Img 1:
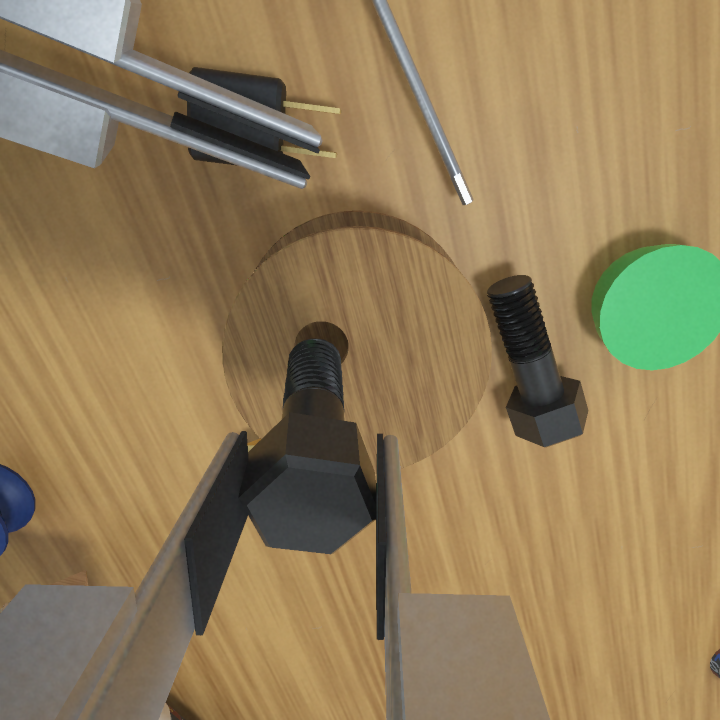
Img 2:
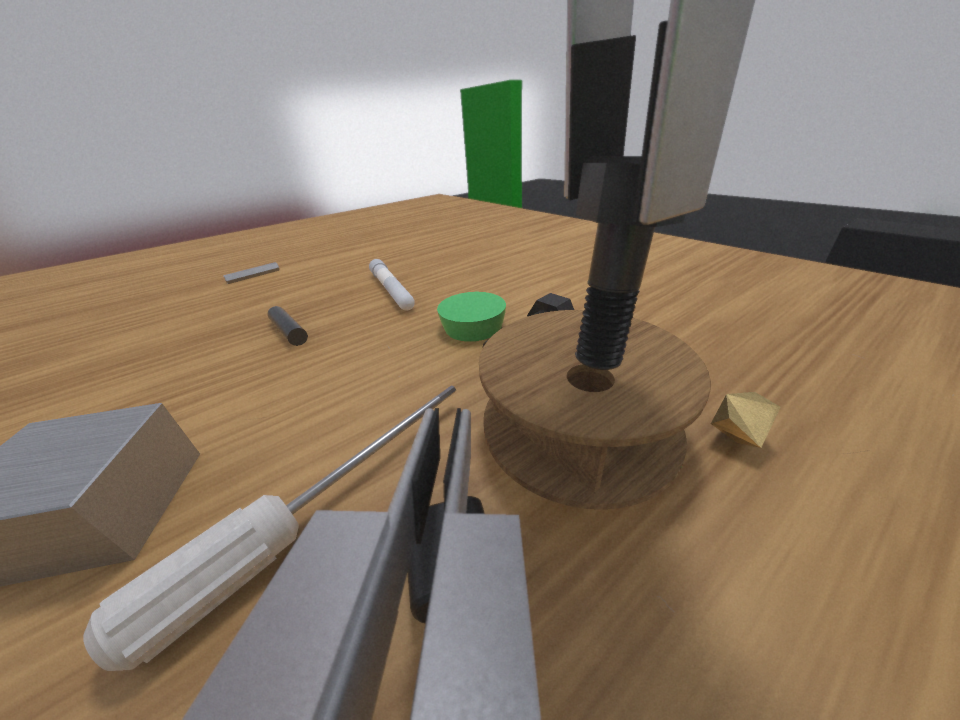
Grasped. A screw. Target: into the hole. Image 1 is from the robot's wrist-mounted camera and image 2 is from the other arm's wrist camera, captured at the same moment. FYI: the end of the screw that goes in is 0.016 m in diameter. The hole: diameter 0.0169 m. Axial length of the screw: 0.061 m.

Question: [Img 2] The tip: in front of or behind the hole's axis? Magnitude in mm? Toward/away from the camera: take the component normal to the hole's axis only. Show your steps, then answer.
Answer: Img 2: tip at (597, 359), hole at (590, 377)
Img 1: tip at (314, 360), hole at (321, 346)
Let g be the gap along the axis, d the offset away from img 2's camera, and s the offset to the right in img 2
s ≈ 1.7 mm
In img 2 it looks 6.6 mm out along the axis: 0.8 g + 0.59 d = 6.6
In img 1 it looks -1.4 mm across the axis (right is positive): 0.85 d - 0.52 s = -1.4
Solving: g = 8.7 mm, d = -0.6 mm
So: in front, 0.6 mm

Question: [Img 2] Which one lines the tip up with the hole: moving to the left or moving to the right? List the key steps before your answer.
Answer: Tip at (597, 359), hole at (590, 377)
Gap along the axis ≈ 8.7 mm
Pushed straight in, it lands at (595, 379)
Its miss has a component of 5.0 px to the right
Scale that way ≈ 2.9 px/mm
Offset = 5.0 / 2.9 = 1.7 mm
So: left

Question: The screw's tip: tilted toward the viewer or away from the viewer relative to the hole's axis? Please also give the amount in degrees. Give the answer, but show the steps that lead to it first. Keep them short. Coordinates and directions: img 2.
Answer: If it were straight, the screw would be seen about 57° from end-on
It's seen about 63° from end-on
Its rear end leans 63 - 57 = 6° away from the viewer, so its tip points toward the viewer
So: toward, 6°

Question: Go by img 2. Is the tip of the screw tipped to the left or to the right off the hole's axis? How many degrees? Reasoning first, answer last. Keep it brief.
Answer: Tip at (597, 359)
50 mm back along its center line: (630, 202)
If it were straight, that would be at (620, 205)
The difference has a component of 9.7 px to the right
At about 3.91 px/mm, that's 9.7 / 3.91 = 2.5 mm
Its rear end leans asin(2.5 / 50) = 3° that way, so its tip points to the left
So: left, 3°
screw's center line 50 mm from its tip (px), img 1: (311, 475)
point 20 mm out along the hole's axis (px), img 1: (317, 373)
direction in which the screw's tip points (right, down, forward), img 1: [-0.06, -0.49, 0.87]
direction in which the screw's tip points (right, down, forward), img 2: [-0.02, 0.87, 0.49]
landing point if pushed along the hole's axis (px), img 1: (316, 349)

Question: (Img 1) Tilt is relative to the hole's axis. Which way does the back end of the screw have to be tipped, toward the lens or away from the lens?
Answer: Toward the lens

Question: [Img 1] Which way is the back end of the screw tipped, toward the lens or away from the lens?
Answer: Away from the lens
